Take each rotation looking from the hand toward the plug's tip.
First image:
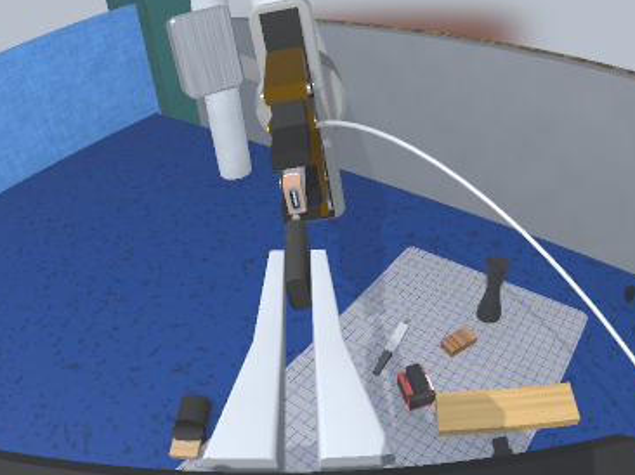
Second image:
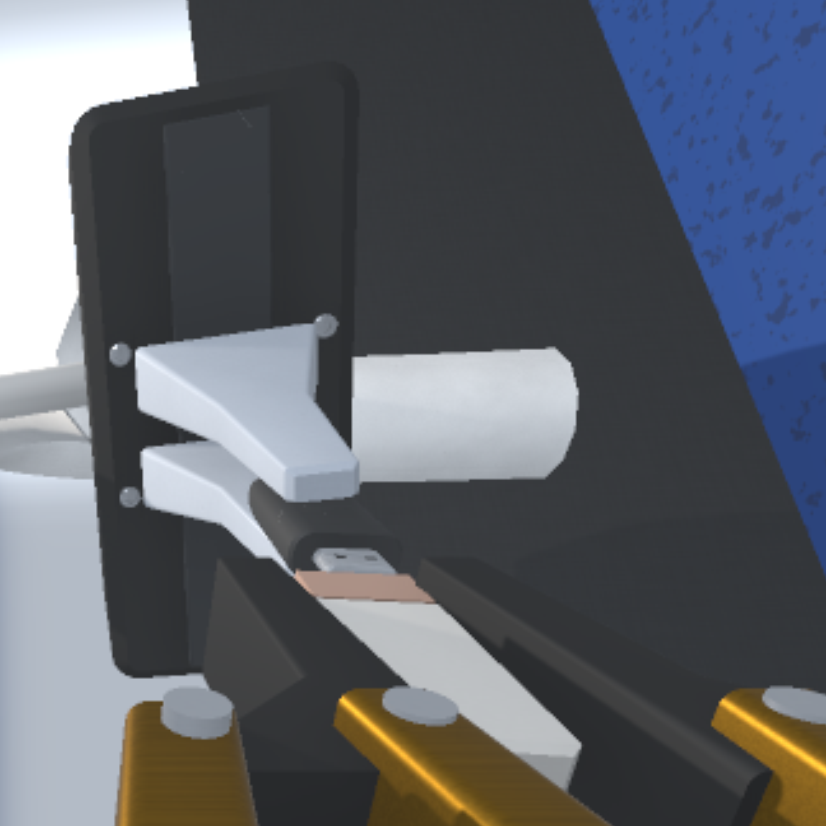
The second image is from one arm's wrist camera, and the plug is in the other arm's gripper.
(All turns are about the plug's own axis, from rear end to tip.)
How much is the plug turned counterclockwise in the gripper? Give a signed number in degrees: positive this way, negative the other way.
+9

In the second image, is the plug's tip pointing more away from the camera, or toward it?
toward

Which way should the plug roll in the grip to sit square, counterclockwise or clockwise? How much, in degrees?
clockwise, 9 degrees
